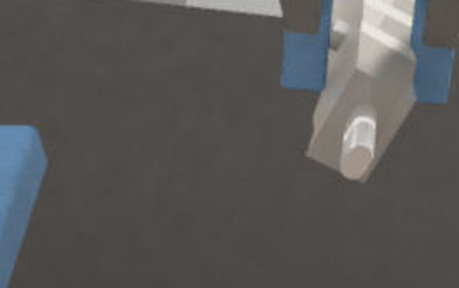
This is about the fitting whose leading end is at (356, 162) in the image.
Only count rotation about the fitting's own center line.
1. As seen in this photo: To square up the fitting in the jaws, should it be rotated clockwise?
no

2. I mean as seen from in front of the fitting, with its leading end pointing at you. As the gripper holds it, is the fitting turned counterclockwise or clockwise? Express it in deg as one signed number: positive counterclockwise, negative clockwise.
-22.3
